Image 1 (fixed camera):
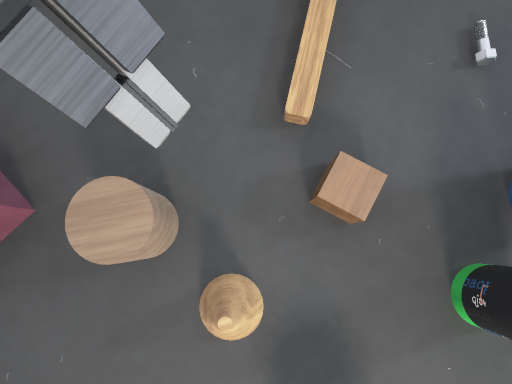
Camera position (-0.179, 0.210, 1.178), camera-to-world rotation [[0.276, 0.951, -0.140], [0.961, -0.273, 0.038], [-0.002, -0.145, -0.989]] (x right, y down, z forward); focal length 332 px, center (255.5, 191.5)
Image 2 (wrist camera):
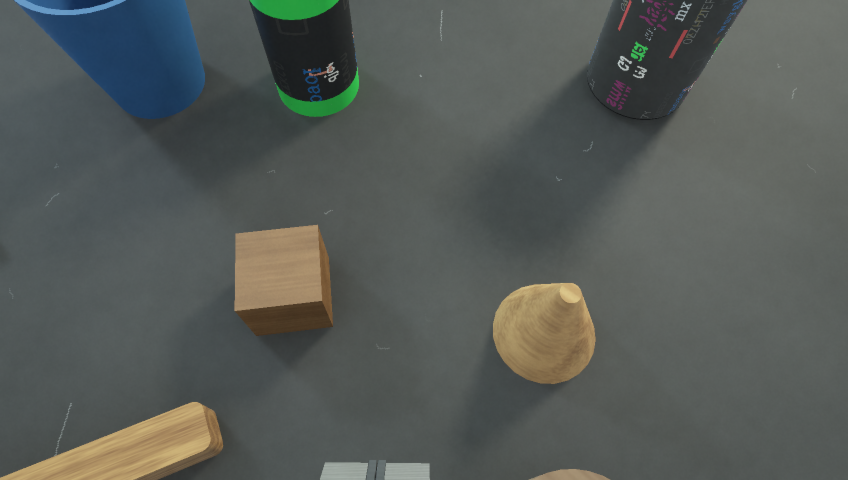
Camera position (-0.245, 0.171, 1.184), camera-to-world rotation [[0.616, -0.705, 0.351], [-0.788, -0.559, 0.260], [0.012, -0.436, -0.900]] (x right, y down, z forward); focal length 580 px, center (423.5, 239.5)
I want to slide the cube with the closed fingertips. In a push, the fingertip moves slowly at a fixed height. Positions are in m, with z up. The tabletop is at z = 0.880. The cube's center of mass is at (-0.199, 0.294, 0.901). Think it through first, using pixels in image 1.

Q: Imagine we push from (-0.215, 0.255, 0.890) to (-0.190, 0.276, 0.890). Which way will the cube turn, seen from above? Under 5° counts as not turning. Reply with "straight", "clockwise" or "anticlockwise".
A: Center of mass: (345, 189)
Path: (293, 186) to (325, 206)
Looking along the push, its line passes 0.020 m right of the center of mass.
Pushing on the right turns it counterclockwise.
Answer: anticlockwise
